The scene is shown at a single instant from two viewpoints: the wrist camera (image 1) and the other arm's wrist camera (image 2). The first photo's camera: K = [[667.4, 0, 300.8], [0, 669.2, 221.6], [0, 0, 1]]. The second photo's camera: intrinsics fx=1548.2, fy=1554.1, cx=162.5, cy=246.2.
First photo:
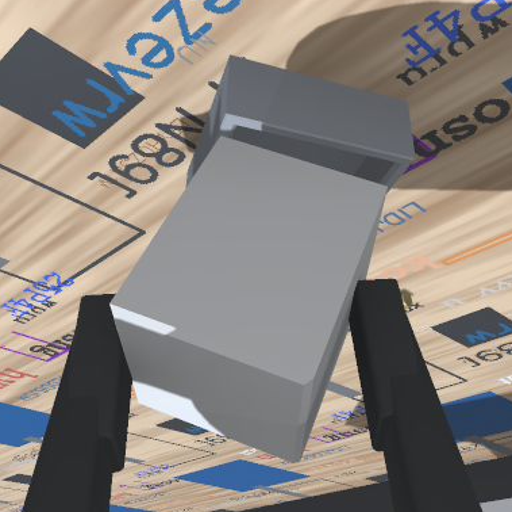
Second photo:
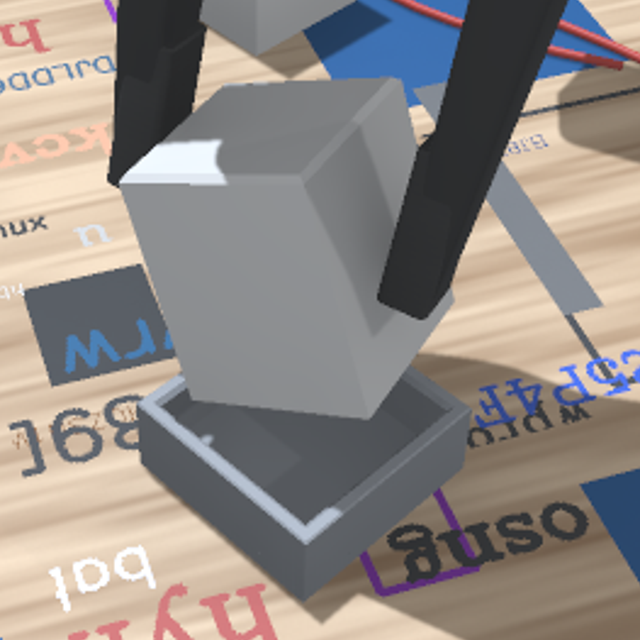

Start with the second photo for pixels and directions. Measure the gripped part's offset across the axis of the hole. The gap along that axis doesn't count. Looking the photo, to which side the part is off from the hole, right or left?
Right
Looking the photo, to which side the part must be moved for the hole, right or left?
Left
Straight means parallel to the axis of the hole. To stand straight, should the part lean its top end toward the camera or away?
toward
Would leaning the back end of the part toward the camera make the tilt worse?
No
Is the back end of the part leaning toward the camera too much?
No
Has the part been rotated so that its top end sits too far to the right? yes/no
no
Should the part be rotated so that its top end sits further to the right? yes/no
yes
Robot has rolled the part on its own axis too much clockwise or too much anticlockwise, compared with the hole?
anticlockwise
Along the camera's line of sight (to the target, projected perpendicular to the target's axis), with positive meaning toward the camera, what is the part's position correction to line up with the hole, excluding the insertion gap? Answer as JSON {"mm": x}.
{"mm": 4.2}
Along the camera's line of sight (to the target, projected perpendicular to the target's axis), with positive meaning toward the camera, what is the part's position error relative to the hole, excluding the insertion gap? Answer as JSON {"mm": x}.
{"mm": -4.2}
